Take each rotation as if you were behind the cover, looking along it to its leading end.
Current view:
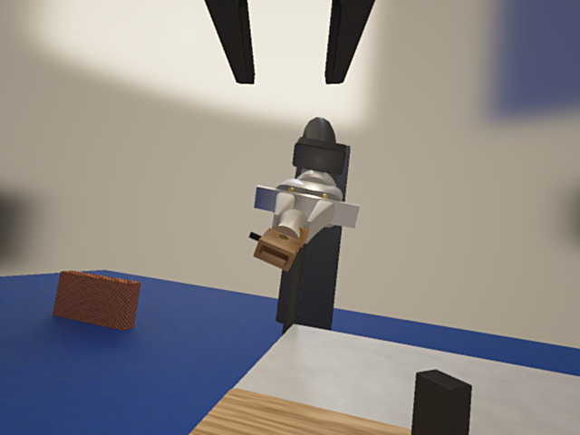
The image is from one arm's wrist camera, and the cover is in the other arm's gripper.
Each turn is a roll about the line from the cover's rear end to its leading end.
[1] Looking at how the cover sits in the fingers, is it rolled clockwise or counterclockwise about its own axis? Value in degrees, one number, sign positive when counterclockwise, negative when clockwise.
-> 12

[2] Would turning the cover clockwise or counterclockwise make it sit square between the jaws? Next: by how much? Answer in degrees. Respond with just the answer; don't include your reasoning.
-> clockwise, 12 degrees
